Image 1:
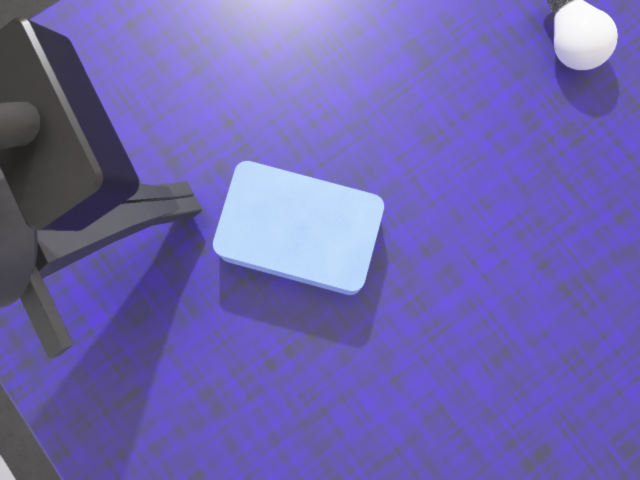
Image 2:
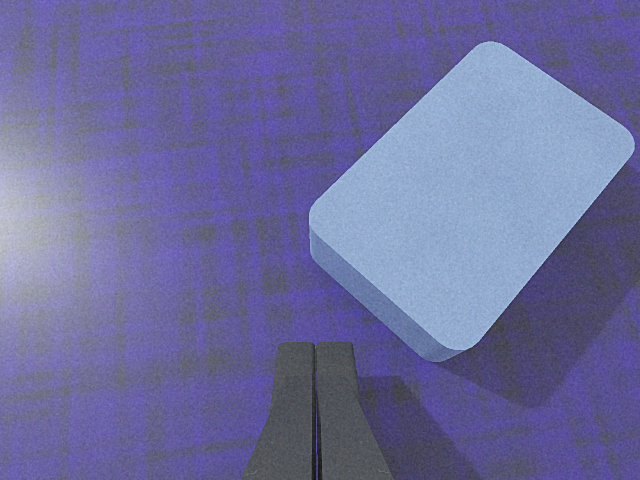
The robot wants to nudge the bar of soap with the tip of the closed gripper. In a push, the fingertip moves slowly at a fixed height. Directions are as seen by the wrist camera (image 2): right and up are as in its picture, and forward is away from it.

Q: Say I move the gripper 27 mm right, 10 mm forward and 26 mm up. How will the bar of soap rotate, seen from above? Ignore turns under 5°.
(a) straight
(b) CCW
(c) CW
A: a

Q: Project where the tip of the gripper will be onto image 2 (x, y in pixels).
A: (410, 257)

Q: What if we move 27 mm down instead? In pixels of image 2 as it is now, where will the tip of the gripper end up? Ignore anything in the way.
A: (315, 461)

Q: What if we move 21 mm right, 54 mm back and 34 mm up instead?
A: (450, 218)
